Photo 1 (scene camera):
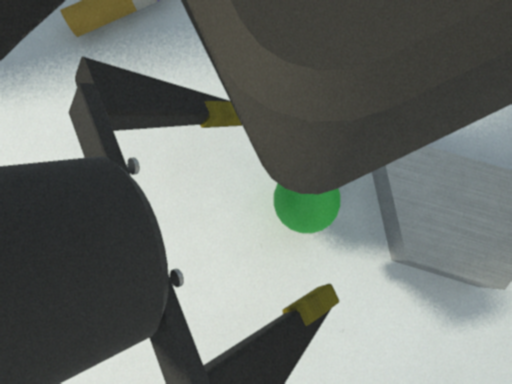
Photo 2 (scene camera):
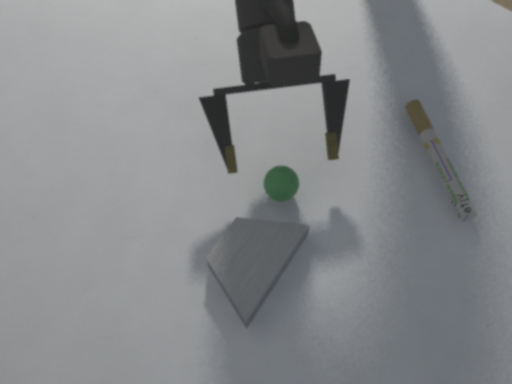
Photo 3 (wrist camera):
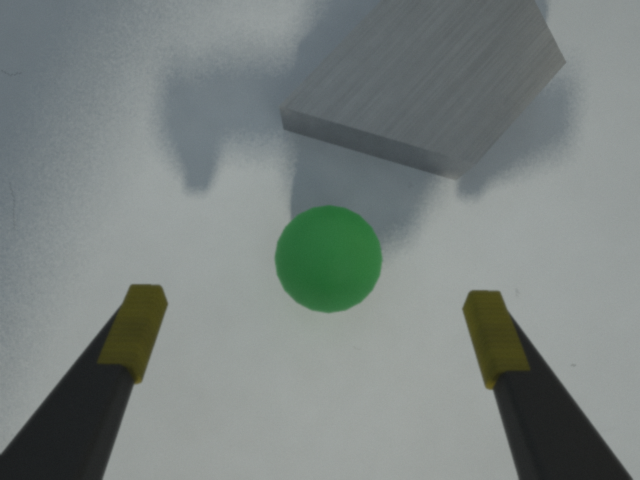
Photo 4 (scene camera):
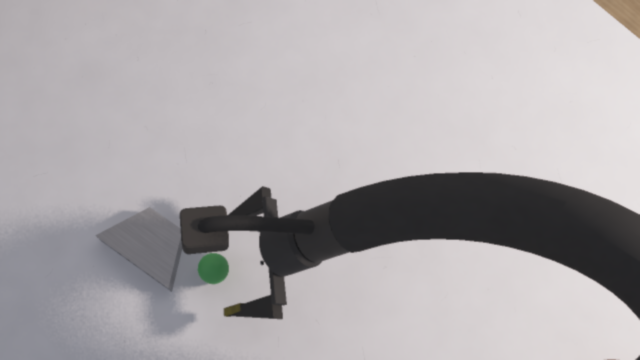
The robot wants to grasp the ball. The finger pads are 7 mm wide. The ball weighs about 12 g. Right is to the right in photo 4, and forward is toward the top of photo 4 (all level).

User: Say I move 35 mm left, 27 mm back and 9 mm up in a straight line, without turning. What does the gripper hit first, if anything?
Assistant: Nothing
